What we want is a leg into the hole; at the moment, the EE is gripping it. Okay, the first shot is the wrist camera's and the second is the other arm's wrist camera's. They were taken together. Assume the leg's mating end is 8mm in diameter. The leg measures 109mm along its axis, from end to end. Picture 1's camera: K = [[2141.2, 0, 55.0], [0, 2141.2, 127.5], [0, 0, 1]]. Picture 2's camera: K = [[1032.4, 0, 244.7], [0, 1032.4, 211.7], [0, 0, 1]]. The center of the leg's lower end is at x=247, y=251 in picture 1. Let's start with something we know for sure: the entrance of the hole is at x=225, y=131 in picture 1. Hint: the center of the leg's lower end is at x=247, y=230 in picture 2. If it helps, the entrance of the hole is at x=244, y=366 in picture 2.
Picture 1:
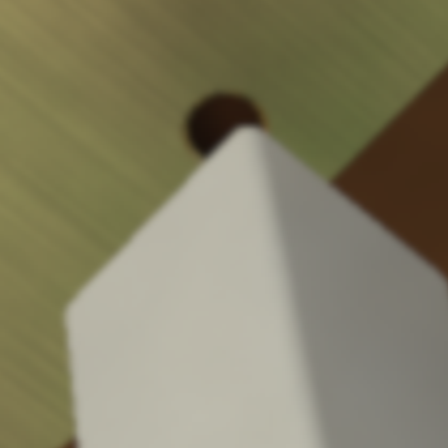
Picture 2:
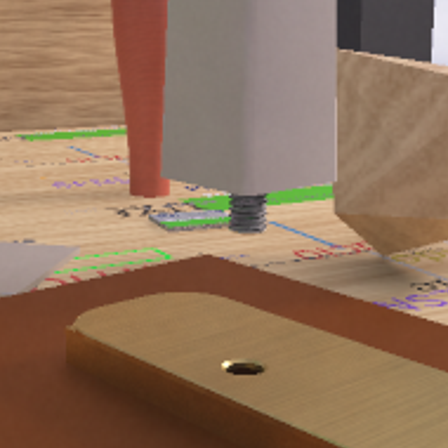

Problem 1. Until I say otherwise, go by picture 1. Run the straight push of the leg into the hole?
Yes. It's lined up and straight, so slide it straight in.
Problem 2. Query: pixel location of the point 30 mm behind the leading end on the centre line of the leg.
x=277, y=411
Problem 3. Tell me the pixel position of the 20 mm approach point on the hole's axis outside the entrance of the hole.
x=240, y=210
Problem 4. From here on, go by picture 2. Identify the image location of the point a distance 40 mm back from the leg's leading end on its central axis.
x=251, y=29
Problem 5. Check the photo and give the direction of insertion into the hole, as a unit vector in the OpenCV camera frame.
[-0.02, 0.98, 0.21]
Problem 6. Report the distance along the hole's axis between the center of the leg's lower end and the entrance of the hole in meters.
0.0293 m
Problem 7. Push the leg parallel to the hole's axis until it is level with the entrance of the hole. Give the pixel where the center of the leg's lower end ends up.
x=244, y=366
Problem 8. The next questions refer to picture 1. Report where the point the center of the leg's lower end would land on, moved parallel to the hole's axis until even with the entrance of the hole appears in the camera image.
x=225, y=131
